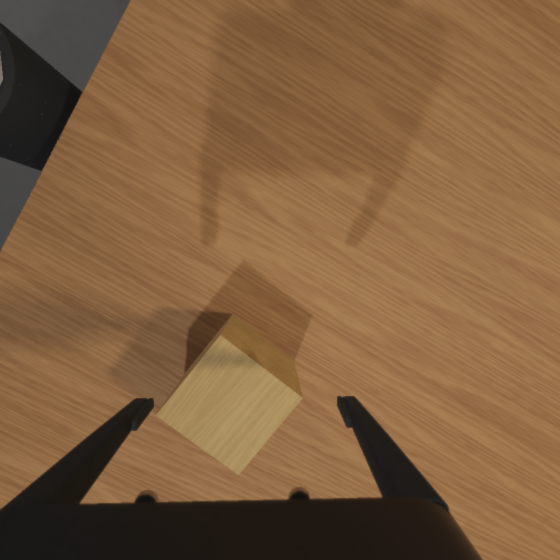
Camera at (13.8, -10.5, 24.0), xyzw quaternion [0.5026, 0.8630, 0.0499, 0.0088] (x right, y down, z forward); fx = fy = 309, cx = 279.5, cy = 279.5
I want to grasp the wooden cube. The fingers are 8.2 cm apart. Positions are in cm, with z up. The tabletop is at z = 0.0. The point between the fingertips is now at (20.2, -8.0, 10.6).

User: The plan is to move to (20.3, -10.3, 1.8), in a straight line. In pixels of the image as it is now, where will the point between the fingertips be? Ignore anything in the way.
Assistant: (227, 328)

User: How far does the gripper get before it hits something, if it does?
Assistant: All the way
